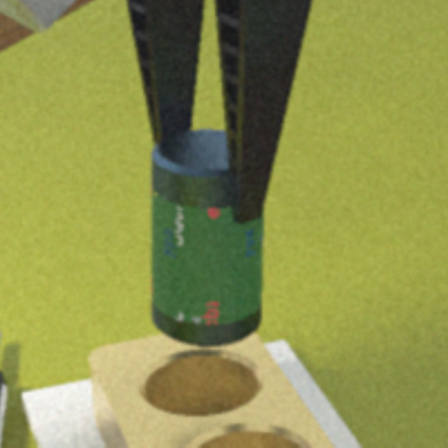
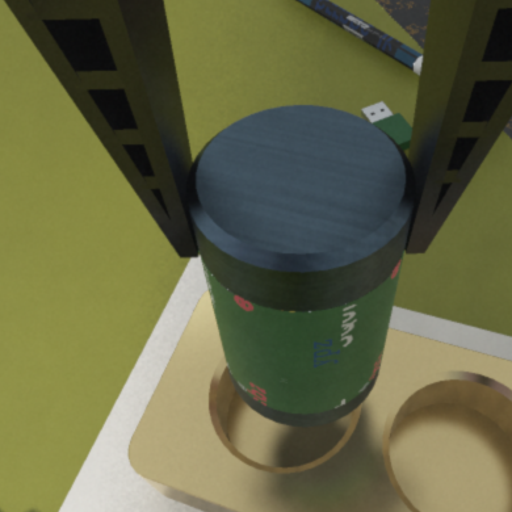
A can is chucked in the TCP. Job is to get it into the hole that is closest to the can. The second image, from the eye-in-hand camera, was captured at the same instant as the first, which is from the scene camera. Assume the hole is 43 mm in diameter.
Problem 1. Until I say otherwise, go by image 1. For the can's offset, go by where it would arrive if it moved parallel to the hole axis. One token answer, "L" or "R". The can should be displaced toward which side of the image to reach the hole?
L
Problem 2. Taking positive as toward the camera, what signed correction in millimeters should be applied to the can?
-6 mm
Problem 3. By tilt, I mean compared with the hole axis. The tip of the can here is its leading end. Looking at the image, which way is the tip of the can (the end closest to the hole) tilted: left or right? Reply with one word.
left
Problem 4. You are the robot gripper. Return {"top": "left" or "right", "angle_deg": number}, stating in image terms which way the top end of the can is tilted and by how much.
{"top": "right", "angle_deg": 4}
